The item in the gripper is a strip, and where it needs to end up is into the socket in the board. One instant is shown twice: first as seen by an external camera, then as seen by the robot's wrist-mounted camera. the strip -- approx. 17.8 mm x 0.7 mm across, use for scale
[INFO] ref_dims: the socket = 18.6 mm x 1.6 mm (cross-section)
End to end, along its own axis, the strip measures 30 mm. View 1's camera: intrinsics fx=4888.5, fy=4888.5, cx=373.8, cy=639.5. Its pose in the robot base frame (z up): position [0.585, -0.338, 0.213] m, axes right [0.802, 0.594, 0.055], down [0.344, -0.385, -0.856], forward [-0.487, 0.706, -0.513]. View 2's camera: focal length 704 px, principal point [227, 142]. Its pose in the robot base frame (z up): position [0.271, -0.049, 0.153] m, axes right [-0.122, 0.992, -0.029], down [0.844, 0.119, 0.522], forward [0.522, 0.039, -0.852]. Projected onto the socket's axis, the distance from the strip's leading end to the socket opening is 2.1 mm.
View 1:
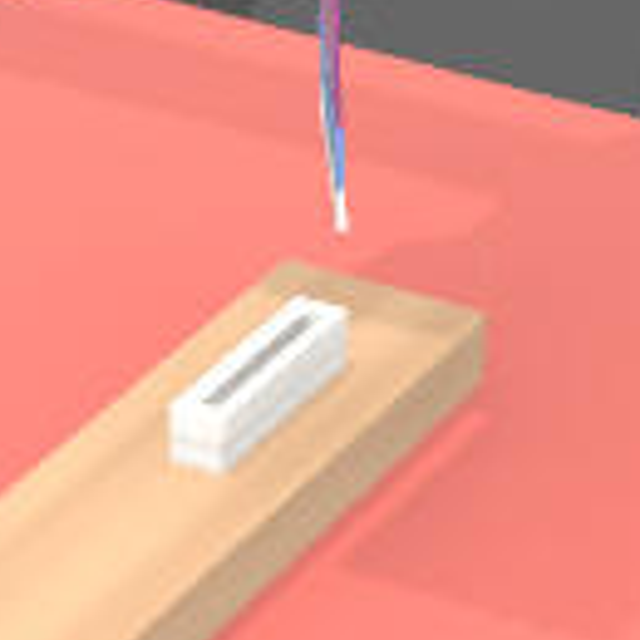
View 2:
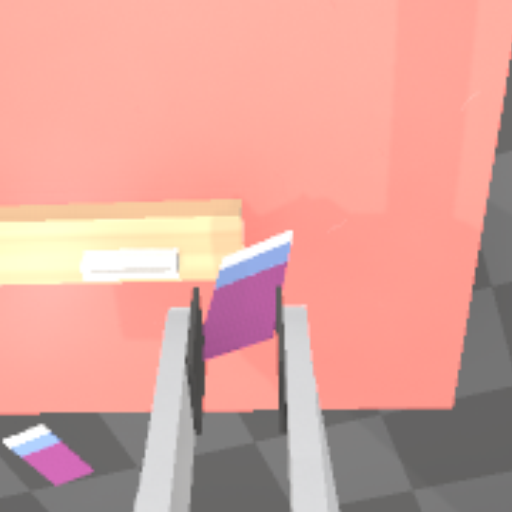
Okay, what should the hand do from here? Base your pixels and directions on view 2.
Swing the strip's back end 9.2° to the right, pivoting on its tip. Twist it 31.3° clockwise, as seen from its back end. Shift the strip 27.5 mm to the left and 13.2 mm further from the camera. Then slide it straight in.
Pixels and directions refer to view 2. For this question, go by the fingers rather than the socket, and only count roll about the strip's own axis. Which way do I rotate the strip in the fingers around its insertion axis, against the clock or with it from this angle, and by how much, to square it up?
With the clock, 31.3°
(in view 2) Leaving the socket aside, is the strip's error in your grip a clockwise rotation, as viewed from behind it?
No
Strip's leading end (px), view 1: [333, 171]
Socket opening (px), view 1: [261, 355]
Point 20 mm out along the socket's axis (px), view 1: [272, 125]
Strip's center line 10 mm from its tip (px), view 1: [330, 70]
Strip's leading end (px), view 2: [257, 245]
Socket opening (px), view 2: [129, 271]
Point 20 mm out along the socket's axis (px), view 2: [114, 338]
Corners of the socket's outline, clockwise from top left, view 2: [87, 269], [169, 267], [170, 273], [89, 275]
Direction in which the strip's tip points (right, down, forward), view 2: [0.19, -0.52, 0.83]
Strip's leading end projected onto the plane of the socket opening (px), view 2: [257, 239]
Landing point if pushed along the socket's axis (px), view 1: [332, 193]
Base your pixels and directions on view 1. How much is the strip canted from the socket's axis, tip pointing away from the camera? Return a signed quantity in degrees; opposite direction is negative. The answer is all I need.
8.4
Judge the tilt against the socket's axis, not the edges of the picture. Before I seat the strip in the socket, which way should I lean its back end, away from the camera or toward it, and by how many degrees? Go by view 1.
Away from the camera, by 8.4 degrees.
